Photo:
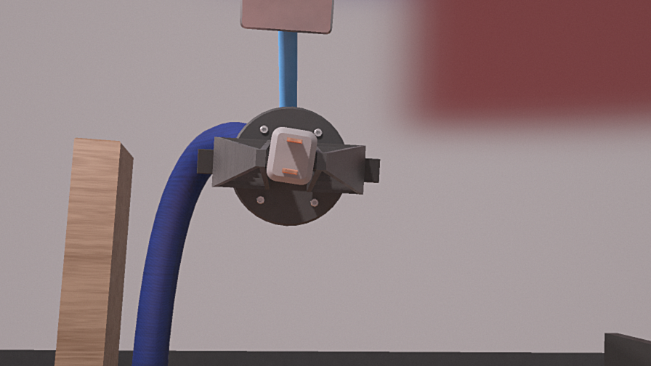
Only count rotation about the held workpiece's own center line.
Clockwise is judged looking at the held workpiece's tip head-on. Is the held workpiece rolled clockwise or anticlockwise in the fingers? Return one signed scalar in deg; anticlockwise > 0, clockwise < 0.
-6
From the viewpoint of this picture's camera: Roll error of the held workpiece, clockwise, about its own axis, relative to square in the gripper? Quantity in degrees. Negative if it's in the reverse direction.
6
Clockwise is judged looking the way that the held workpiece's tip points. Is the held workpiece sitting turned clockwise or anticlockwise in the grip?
Anticlockwise
